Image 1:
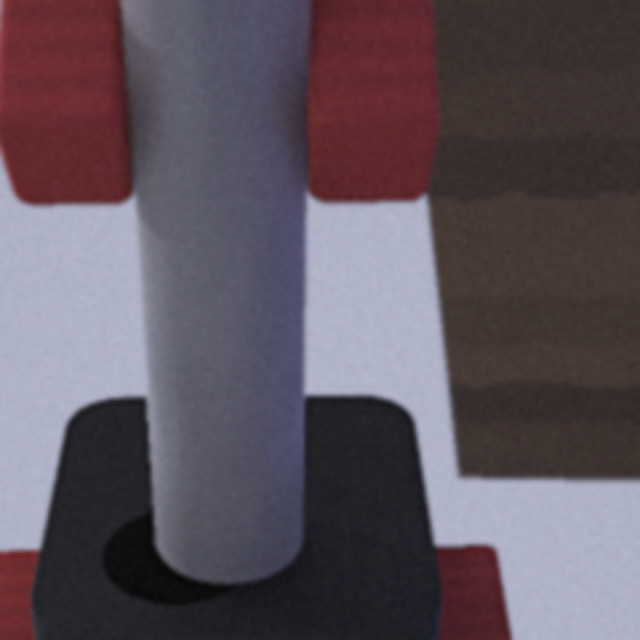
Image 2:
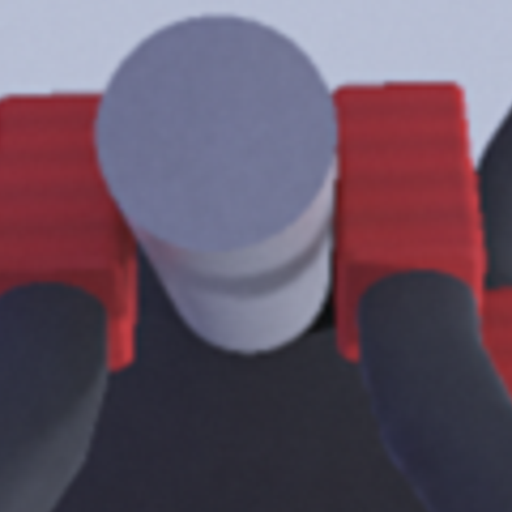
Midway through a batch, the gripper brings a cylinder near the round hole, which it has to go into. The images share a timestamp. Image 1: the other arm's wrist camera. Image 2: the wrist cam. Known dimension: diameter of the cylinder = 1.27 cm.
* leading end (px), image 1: (229, 536)
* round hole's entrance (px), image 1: (180, 553)
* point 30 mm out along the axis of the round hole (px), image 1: (160, 236)
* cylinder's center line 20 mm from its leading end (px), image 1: (224, 336)
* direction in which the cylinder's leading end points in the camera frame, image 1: [-0.01, 0.81, 0.59]
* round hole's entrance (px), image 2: (300, 250)
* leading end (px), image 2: (248, 271)
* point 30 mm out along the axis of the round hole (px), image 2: (302, 193)
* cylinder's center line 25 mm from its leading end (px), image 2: (238, 228)
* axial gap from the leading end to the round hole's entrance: 0.6 mm
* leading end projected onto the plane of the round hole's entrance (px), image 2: (248, 272)
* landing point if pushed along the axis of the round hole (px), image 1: (229, 541)
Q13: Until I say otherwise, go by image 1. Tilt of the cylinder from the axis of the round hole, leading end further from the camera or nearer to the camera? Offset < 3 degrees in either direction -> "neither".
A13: neither
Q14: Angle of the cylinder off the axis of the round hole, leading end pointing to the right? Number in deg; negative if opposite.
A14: 0
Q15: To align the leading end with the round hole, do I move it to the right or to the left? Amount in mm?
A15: 4.3 mm left
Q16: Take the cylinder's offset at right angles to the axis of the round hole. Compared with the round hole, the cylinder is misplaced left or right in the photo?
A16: Right
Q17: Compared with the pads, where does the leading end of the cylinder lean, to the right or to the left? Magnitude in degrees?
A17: 0 degrees
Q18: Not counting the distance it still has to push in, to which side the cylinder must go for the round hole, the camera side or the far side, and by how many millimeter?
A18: To the camera side, 1.4 mm.
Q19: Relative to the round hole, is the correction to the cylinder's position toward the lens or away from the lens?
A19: Toward the lens
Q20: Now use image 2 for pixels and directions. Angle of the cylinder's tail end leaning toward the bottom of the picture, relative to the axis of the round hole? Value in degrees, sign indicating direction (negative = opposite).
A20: 0
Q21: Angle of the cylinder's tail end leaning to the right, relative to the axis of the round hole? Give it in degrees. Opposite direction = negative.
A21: 0
